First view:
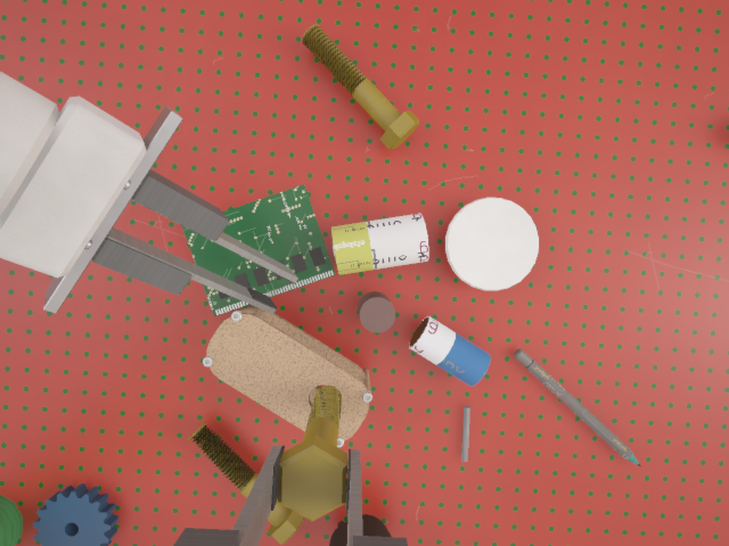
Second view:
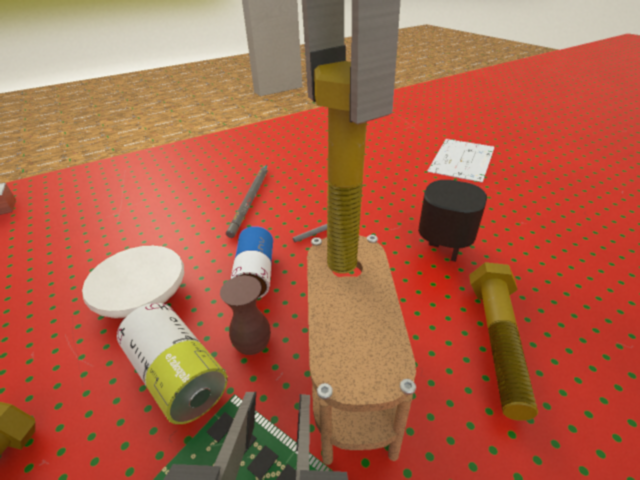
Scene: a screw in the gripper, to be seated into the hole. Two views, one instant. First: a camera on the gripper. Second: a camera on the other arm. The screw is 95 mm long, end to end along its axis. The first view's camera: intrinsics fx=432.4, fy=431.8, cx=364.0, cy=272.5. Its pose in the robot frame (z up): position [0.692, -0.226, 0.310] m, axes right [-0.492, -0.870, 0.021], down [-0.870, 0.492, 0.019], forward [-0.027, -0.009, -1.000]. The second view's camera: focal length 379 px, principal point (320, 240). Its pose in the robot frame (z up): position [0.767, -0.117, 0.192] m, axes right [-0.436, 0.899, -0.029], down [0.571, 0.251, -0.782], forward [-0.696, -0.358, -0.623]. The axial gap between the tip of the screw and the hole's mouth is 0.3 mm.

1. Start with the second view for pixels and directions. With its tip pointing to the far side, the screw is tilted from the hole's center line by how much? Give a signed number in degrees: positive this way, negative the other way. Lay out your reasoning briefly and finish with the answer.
Tip at (342, 264)
50 mm back along its center line: (345, 178)
If it were straight, that would be at (342, 179)
The difference has a component of 0.9 px to the far side
At about 1.14 px/mm, that's 0.9 / 1.14 = 0.8 mm
Its rear end leans asin(0.8 / 50) = 1° that way, so its tip points to the near side
Final answer: -1

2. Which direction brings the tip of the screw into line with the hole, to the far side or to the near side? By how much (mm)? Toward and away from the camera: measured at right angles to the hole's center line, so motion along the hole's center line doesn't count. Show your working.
The second view: tip at (342, 264), hole at (347, 267)
The first view: tip at (328, 398), hole at (322, 398)
Let g be the gap along the axis, d the offset away from the second view's camera, and s the offset to the right in the second view
s ≈ -2.6 mm
In the second view it looks 1.9 mm out along the axis: 0.73 g + 0.68 d + 0.01 s = 1.9
In the first view it looks 3.3 mm across the axis (right is positive): 0.91 d - 0.41 s = 3.3
Solving: g = 0.4 mm, d = 2.5 mm
Final answer: Near side, 2.5 mm

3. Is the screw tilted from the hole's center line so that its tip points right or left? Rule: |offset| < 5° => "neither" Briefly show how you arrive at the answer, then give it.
Tip at (342, 264)
50 mm back along its center line: (345, 178)
If it were straight, that would be at (342, 179)
The difference has a component of 2.4 px right
At about 2.29 px/mm, that's 2.4 / 2.29 = 1.0 mm
Its rear end leans asin(1.0 / 50) = 1° that way, so its tip points left
Final answer: neither

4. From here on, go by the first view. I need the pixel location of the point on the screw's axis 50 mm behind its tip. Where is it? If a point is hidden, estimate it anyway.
(321, 433)

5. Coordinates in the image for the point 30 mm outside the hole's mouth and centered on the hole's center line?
(318, 417)

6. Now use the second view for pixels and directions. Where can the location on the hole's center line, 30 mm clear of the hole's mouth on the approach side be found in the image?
(347, 220)

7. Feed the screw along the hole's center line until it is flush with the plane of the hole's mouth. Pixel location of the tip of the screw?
(342, 264)

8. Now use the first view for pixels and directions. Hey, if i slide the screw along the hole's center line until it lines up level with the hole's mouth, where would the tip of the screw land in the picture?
(328, 397)

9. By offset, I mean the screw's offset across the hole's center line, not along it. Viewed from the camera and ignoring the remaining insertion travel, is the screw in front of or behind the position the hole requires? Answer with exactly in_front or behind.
in_front
